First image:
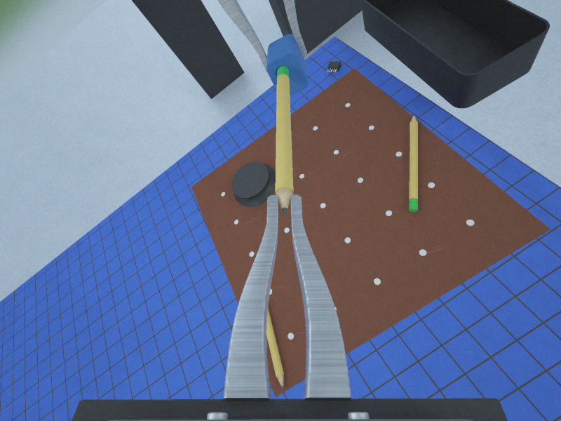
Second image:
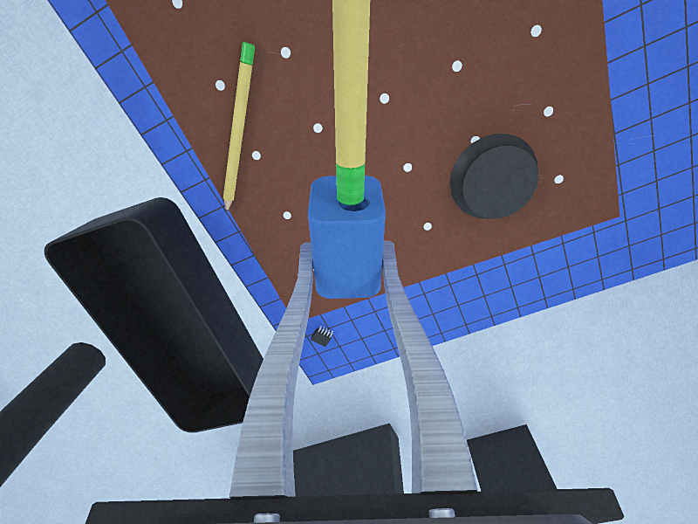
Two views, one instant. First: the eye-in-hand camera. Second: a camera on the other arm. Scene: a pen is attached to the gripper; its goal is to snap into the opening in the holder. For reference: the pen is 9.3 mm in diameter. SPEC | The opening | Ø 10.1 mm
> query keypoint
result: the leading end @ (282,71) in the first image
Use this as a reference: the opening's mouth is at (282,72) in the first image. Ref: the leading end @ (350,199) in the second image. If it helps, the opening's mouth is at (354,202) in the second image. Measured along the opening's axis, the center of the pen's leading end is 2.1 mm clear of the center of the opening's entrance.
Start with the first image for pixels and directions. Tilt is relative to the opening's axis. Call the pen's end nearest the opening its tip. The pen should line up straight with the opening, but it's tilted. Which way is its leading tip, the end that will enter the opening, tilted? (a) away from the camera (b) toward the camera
b
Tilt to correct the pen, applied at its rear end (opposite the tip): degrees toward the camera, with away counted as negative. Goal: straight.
2°
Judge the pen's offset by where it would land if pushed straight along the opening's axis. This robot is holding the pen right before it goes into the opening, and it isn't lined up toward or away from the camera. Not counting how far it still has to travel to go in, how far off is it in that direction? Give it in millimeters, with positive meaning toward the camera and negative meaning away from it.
+2.0 mm
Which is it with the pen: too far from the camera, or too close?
Too close to the camera, 2.0 mm.
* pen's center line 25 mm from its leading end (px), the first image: (283,88)
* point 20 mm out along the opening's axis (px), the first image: (282,85)
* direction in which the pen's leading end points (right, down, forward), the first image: [0.00, -0.79, 0.61]
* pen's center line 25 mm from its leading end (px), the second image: (350,126)
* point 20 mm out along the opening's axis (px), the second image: (353,147)
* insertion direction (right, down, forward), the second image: [0.01, 0.75, 0.66]
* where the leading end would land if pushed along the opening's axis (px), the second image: (350,205)
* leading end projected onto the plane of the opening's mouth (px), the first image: (282,70)
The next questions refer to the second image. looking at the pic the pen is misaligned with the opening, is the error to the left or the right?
to the left
